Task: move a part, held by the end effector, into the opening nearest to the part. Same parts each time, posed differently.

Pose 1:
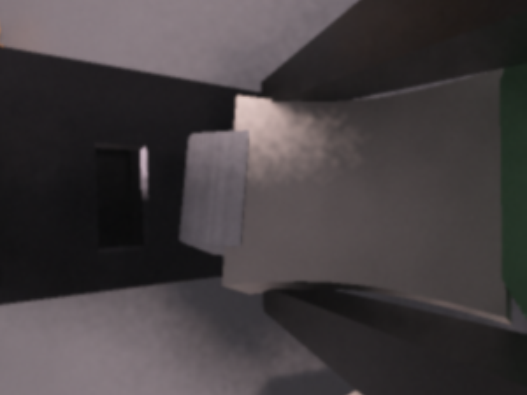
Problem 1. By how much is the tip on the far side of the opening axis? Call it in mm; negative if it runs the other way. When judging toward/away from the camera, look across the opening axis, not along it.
2.9
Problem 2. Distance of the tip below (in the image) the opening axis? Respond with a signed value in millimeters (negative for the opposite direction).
0.2
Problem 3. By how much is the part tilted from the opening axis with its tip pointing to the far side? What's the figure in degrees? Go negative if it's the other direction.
-11
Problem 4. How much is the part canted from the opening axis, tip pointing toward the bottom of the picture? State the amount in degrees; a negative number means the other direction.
-3
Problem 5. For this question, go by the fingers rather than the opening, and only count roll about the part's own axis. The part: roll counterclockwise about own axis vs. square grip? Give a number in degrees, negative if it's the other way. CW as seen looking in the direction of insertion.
-13

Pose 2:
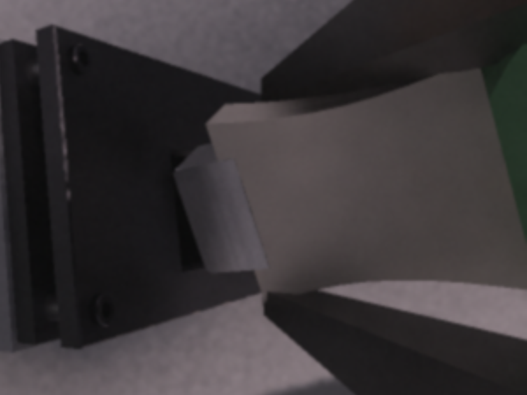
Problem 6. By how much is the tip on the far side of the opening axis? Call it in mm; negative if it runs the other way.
0.0
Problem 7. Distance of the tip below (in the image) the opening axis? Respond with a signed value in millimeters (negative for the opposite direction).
-0.1
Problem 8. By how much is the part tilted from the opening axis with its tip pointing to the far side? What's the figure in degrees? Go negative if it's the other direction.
-3
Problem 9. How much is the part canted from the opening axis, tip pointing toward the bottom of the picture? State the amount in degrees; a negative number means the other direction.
4
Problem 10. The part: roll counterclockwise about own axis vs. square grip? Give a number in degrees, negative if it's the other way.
22

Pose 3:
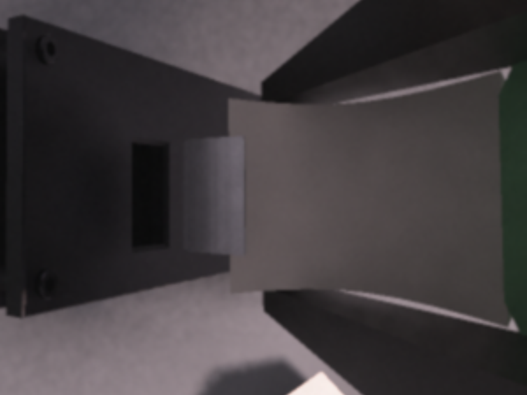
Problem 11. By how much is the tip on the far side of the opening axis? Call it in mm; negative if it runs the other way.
0.0
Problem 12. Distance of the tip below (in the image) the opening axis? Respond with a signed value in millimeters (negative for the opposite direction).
0.0
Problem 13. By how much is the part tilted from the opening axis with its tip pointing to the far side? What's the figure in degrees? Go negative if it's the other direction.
0
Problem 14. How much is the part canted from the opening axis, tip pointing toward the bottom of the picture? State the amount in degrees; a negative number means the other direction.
0
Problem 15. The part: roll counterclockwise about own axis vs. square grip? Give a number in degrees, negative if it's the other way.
0

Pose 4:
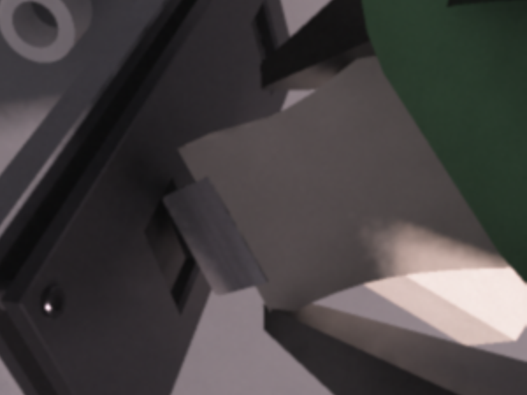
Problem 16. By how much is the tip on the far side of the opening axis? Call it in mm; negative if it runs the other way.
2.7
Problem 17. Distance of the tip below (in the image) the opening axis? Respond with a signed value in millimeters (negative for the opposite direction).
-2.9
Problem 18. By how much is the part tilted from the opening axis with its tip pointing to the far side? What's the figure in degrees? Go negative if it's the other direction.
15
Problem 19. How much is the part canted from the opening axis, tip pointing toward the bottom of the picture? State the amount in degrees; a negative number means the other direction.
19
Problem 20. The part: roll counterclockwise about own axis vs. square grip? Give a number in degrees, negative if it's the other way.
18

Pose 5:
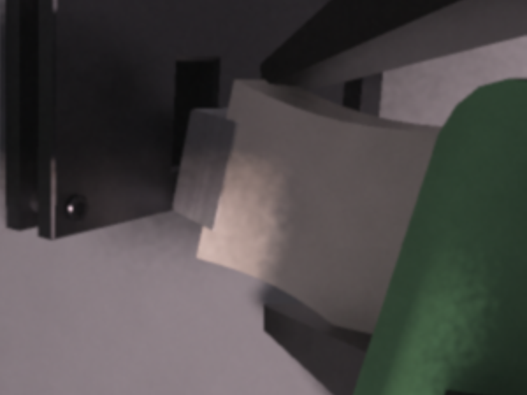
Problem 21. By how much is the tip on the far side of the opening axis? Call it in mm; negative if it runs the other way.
-0.3
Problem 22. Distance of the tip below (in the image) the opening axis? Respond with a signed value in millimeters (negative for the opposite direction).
9.8
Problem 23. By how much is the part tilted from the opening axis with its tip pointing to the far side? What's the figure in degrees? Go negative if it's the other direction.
12
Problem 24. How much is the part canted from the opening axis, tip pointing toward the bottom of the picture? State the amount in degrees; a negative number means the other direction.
-12
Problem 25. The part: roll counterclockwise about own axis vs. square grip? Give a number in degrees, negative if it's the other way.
5
